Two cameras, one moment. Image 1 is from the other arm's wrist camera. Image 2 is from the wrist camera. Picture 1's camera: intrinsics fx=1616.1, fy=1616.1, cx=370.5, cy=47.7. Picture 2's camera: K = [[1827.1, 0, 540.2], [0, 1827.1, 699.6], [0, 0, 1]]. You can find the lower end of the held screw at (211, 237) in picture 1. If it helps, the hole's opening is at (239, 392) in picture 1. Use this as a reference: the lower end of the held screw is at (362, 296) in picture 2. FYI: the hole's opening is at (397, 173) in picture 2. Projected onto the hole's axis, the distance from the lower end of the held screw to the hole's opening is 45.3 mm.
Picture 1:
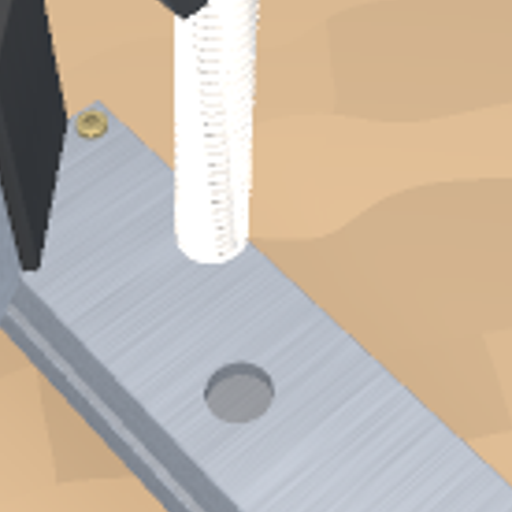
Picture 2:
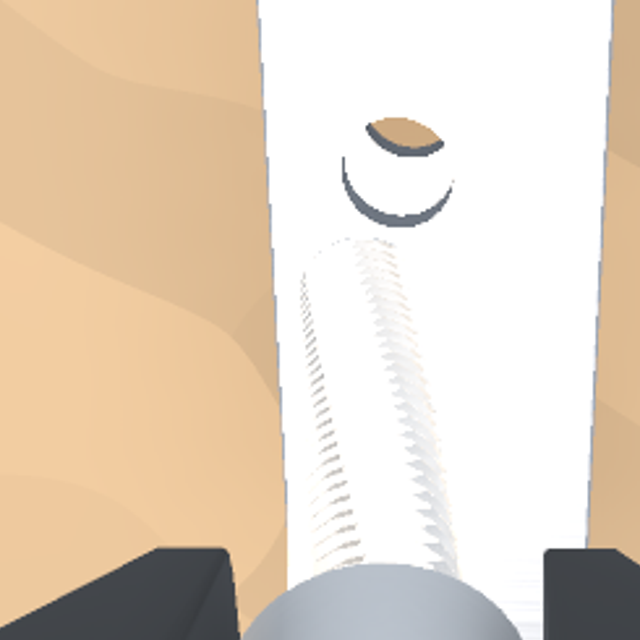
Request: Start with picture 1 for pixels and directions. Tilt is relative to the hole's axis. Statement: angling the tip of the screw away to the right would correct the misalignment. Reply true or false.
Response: true
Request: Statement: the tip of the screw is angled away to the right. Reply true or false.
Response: false
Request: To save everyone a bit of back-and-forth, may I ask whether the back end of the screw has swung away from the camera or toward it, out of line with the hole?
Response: Away
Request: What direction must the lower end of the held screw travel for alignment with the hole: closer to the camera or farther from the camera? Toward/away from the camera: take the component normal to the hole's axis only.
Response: closer
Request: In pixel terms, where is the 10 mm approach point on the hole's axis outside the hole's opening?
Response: (236, 364)
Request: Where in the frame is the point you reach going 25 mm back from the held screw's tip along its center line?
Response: (213, 132)
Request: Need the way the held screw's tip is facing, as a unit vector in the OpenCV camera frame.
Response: [-0.08, 0.72, 0.69]
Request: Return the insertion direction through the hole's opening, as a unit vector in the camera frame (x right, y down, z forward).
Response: [-0.02, 0.67, 0.74]
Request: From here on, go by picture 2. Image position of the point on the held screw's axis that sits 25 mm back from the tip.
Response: (368, 414)
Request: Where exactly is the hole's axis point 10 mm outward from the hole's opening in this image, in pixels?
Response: (392, 203)
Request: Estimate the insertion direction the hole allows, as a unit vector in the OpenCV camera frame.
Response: [0.00, -0.56, 0.83]
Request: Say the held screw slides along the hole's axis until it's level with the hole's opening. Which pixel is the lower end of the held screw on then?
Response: (394, 140)
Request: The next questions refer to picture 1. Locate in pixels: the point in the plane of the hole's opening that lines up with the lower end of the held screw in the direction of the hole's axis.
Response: (224, 380)
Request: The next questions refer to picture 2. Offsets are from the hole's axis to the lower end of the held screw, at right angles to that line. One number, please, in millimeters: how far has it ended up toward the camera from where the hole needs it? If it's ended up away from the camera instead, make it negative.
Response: +3.5 mm
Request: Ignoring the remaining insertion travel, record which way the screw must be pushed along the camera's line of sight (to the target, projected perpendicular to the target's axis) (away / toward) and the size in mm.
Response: Away, 3.5 mm
